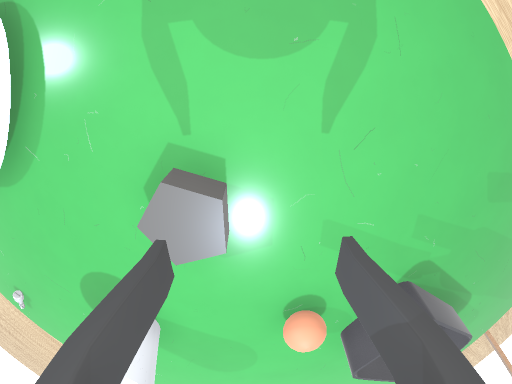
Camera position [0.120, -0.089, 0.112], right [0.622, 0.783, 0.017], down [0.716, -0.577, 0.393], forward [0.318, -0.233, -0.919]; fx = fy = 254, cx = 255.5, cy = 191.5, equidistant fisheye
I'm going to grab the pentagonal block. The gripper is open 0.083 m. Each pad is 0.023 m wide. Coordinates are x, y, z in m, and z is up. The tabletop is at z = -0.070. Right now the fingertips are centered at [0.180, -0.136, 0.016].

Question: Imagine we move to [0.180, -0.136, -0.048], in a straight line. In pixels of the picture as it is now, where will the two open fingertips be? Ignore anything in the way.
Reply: [194, 203] and [311, 201]

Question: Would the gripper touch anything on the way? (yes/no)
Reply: yes
